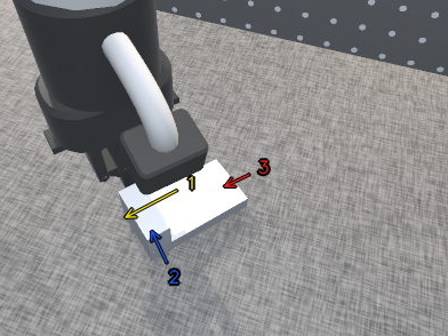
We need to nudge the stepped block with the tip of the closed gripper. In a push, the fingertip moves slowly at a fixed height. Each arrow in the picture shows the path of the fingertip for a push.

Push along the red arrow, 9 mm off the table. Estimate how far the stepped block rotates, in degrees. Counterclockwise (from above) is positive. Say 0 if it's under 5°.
0
